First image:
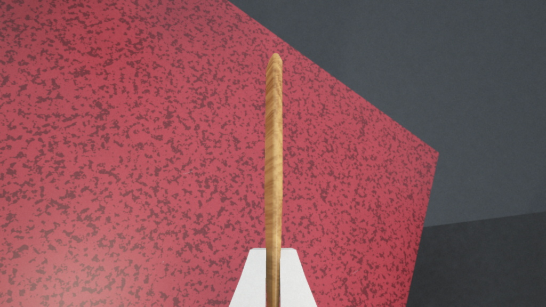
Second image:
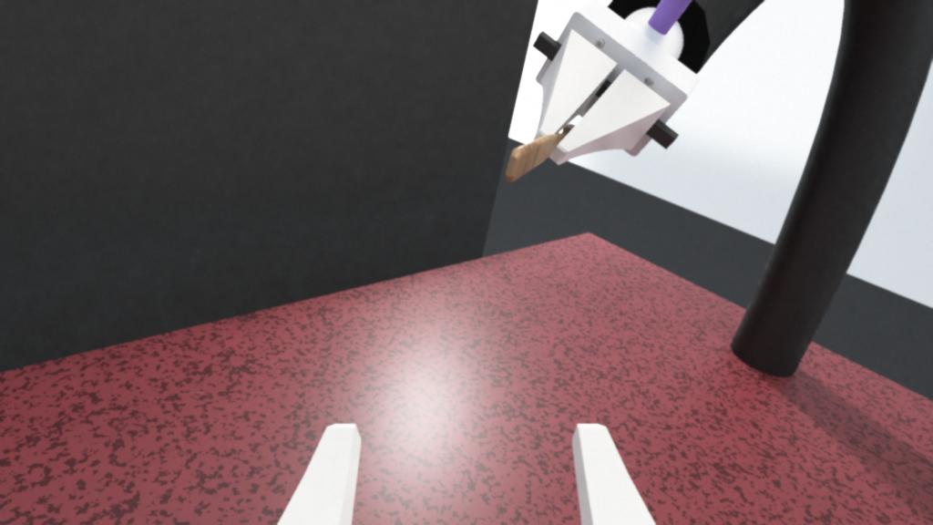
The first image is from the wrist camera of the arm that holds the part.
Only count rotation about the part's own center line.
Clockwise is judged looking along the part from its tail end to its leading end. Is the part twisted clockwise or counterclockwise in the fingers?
Clockwise
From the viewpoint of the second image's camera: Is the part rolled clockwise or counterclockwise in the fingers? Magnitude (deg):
19.8° counterclockwise
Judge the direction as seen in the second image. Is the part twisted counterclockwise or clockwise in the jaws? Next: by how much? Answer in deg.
19.8° counterclockwise
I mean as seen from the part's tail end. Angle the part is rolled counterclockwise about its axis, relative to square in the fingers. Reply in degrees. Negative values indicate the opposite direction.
-19.8
